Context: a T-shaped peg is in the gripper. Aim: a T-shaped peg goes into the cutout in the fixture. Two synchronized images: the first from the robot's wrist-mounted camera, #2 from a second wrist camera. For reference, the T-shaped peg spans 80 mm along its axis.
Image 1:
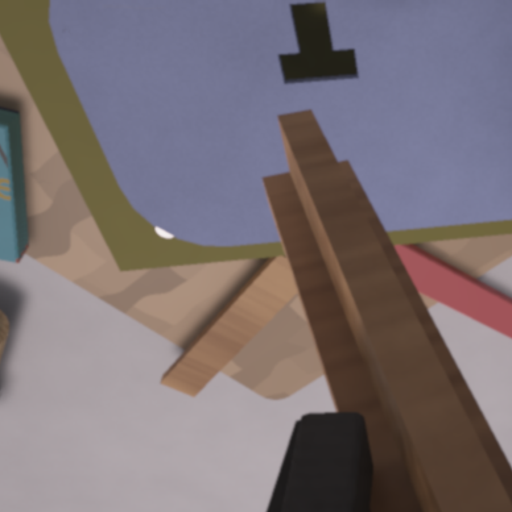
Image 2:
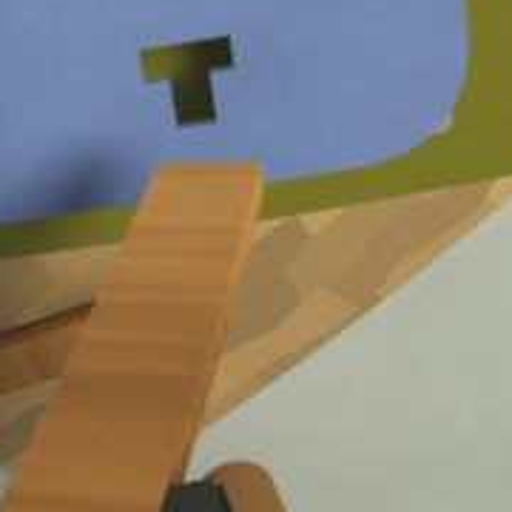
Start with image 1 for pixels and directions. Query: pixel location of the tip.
(302, 153)
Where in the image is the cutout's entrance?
(314, 43)
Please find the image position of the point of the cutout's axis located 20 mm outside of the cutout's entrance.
(309, 84)
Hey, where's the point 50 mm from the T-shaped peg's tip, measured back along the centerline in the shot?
(397, 370)
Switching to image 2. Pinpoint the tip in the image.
(214, 208)
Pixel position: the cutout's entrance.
(191, 85)
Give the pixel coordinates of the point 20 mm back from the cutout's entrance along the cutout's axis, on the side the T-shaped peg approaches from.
(200, 134)
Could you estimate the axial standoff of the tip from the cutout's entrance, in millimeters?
45 mm
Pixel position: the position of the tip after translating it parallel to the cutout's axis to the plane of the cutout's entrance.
(190, 81)
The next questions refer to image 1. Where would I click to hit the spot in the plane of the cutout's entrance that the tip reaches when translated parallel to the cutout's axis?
(315, 47)
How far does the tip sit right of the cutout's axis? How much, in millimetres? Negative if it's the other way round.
0
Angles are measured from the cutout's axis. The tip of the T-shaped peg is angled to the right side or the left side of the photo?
It is angled to the left side.
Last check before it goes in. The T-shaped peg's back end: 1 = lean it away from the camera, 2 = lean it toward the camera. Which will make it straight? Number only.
1
